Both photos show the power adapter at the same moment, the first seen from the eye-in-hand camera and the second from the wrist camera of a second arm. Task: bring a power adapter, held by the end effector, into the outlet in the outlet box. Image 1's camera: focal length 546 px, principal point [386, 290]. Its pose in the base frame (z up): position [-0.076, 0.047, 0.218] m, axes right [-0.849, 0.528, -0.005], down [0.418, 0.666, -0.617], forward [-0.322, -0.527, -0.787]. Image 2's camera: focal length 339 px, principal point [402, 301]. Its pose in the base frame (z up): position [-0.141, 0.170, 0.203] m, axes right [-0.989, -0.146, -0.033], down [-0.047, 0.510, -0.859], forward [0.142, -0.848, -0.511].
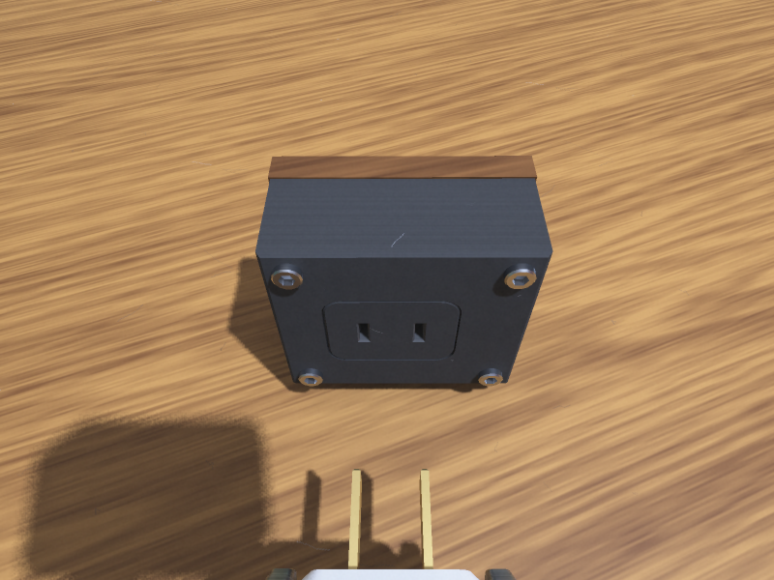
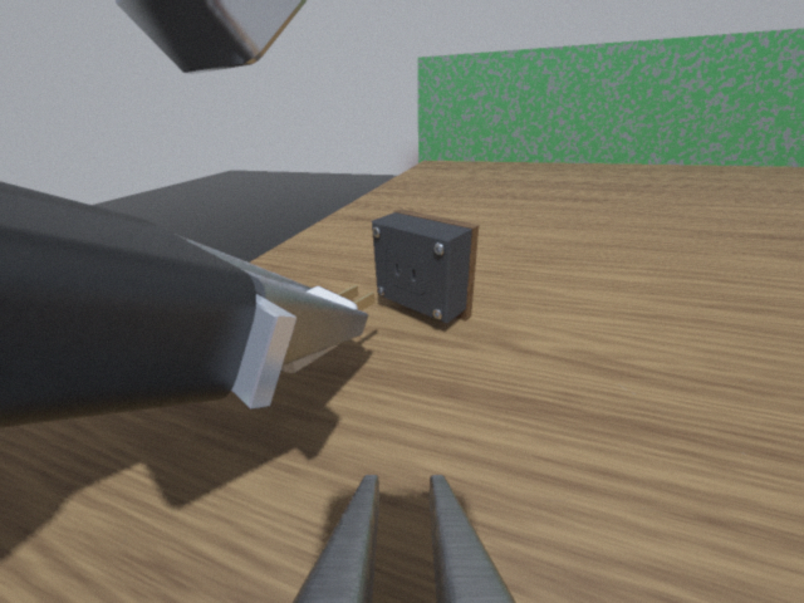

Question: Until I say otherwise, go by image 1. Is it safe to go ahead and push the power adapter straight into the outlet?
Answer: Yes. It's lined up and straight, so slide it straight in.
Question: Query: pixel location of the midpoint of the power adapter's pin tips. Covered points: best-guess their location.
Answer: [390, 474]
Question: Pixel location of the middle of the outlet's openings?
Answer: [391, 333]
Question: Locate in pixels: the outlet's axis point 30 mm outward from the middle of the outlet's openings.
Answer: [391, 462]
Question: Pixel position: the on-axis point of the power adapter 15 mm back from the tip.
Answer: [390, 559]
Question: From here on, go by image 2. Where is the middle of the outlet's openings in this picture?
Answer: [404, 272]
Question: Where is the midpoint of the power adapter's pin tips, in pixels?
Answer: [365, 293]
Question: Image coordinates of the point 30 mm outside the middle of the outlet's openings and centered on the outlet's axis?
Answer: [369, 291]
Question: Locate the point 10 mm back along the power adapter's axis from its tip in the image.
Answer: [351, 301]
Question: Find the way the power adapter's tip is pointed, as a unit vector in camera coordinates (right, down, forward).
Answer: [0.65, -0.40, 0.64]
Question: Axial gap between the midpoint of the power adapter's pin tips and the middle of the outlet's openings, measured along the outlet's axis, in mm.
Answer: 32.3 mm
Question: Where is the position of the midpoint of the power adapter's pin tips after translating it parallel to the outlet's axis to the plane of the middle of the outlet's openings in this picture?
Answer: [404, 272]
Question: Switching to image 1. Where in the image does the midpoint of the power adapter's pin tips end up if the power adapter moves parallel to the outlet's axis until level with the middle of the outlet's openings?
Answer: [390, 333]
